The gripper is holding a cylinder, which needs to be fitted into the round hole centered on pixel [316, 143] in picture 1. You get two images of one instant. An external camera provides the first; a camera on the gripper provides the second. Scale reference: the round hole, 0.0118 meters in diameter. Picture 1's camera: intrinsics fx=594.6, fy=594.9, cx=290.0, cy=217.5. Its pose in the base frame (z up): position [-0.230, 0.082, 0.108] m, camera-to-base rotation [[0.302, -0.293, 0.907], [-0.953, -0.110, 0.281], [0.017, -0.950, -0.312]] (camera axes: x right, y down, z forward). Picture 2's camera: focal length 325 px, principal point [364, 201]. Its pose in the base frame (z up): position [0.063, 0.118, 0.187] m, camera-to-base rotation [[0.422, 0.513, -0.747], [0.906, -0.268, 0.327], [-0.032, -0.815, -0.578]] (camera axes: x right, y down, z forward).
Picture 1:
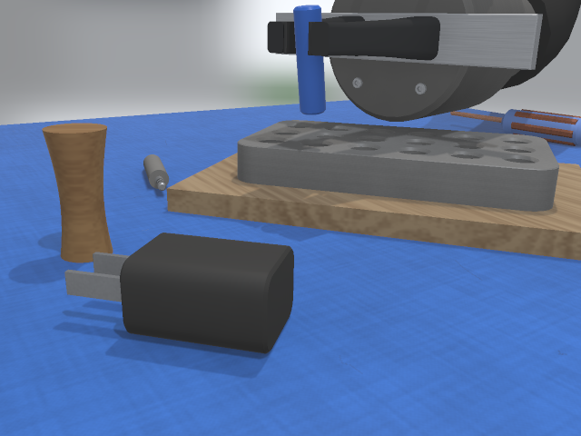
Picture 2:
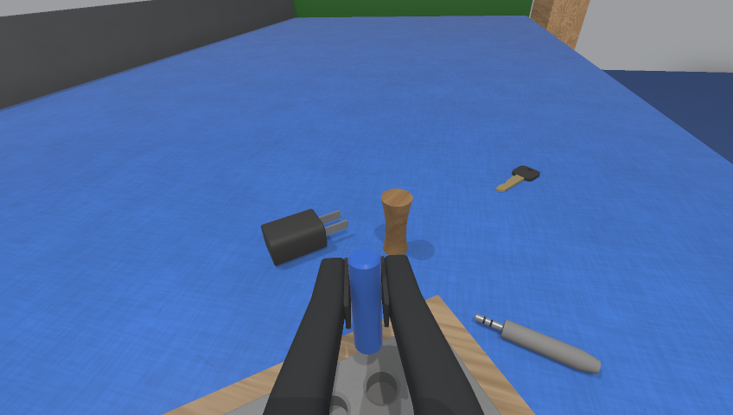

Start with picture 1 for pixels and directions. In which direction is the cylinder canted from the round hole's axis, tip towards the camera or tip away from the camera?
Away

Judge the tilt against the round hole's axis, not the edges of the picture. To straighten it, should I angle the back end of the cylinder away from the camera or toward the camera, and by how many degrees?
Away from the camera, 7 degrees

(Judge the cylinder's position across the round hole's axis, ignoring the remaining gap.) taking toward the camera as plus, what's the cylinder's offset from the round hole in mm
+9.3 mm

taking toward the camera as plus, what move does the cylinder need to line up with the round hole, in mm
-9.3 mm

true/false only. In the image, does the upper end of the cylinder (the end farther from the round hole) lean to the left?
true

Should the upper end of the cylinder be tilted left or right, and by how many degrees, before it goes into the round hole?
Right, 5 degrees

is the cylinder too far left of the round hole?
yes

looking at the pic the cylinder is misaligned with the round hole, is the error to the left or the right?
to the left
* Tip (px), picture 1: [313, 112]
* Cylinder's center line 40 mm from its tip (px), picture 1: [307, 6]
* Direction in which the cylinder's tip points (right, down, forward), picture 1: [0.07, 0.91, 0.41]
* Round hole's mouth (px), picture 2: [381, 385]
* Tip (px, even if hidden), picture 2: [368, 343]
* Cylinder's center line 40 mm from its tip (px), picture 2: [364, 256]
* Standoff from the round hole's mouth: 14.3 mm
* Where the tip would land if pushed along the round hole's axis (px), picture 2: [369, 364]
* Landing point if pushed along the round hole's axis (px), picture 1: [312, 147]

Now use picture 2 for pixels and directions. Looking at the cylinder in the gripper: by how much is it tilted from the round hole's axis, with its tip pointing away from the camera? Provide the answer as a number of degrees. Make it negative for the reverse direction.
-8

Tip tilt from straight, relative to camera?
8° toward the camera.
